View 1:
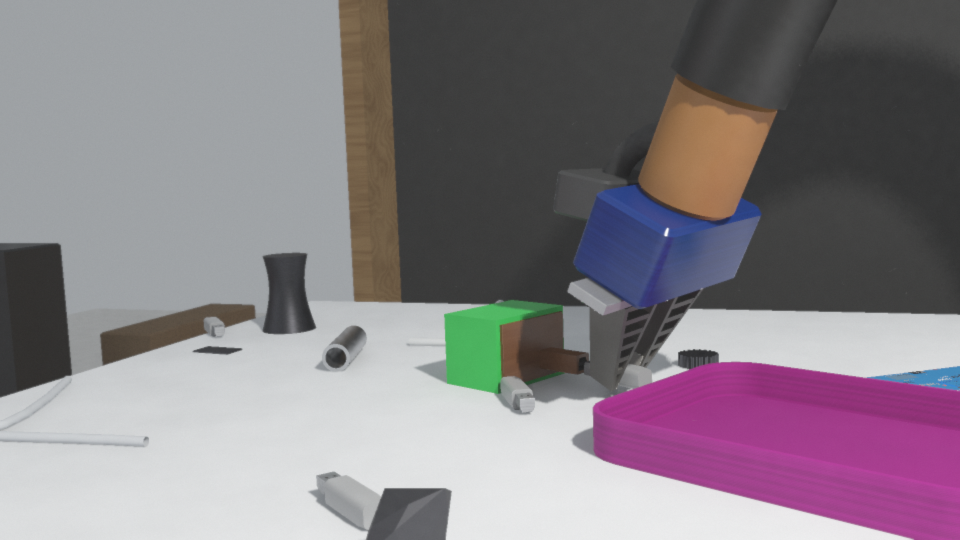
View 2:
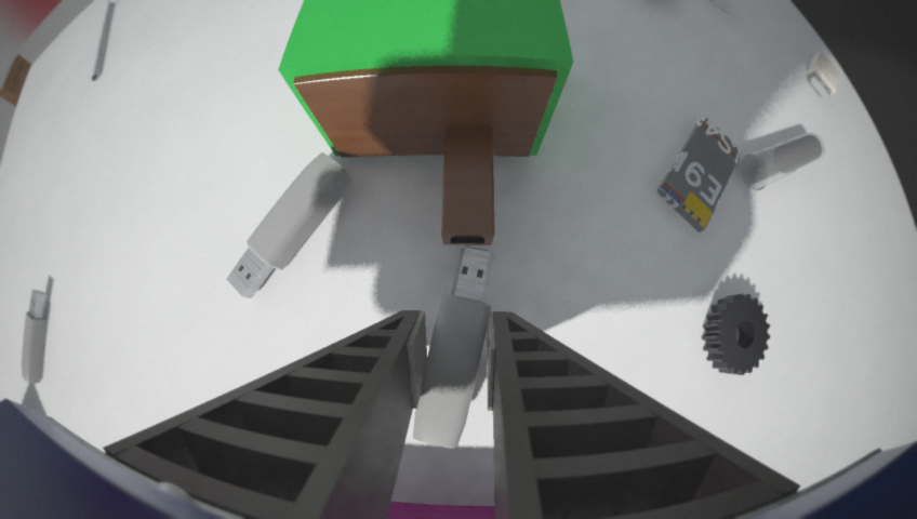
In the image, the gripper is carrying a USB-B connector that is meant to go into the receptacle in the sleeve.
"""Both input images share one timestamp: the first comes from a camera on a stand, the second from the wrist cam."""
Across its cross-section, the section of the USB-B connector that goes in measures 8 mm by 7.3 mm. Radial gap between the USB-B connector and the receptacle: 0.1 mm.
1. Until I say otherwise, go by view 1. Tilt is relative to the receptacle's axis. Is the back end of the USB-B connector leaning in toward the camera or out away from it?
toward
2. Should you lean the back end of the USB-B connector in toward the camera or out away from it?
away
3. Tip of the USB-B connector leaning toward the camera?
No
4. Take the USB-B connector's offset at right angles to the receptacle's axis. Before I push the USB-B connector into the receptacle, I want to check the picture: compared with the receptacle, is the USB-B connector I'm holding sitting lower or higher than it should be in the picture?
lower
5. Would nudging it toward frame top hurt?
No
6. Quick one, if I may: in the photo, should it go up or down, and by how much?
Up, 1.4 mm
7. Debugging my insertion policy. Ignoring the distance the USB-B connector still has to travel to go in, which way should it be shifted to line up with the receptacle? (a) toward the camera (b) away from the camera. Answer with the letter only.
a
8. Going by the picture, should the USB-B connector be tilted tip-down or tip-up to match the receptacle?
tip-down
